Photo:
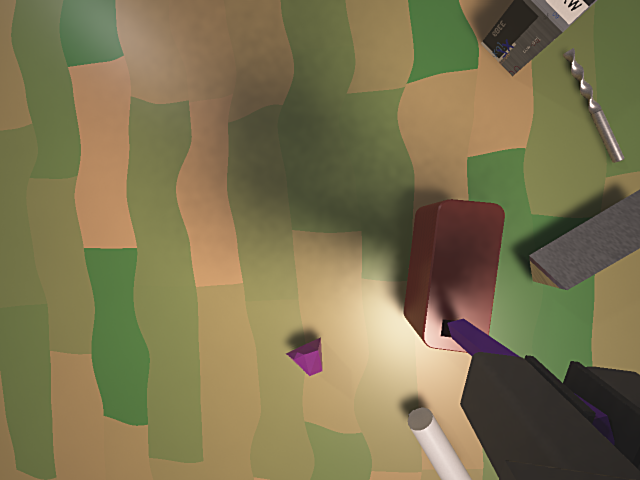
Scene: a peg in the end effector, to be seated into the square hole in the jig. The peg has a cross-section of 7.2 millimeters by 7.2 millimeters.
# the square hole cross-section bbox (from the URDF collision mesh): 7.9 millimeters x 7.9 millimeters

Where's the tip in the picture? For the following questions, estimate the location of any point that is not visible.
x=457, y=328
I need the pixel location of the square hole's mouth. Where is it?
x=450, y=328
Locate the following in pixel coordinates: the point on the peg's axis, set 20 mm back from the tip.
x=485, y=350
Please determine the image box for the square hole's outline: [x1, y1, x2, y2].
[440, 319, 460, 338]
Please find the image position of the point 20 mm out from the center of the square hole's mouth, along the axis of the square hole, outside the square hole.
x=473, y=349
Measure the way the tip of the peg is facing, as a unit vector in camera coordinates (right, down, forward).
[0.04, -0.05, 1.00]
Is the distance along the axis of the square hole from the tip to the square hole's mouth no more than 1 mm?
no
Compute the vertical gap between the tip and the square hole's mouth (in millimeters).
4.4 mm
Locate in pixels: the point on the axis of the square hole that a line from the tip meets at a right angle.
x=454, y=332
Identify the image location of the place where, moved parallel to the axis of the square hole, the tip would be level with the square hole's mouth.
x=453, y=324
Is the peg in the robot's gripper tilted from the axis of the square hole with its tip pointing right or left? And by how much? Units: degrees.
left, 2 deg
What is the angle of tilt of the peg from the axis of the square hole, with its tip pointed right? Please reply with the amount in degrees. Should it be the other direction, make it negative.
-2
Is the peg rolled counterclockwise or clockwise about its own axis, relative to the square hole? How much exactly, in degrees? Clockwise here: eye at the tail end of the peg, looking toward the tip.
counterclockwise, 23 deg
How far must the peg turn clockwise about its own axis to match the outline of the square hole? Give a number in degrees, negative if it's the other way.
23
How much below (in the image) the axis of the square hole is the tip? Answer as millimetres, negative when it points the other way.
-1.9
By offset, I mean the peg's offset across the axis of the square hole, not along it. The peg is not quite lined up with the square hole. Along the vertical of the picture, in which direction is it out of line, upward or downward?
Upward
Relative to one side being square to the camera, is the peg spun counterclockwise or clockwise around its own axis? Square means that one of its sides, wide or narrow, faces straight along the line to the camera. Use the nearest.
clockwise
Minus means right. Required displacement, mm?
1.2 mm
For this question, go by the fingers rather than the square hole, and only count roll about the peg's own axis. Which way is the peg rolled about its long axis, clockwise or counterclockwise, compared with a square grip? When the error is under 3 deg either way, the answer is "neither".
counterclockwise
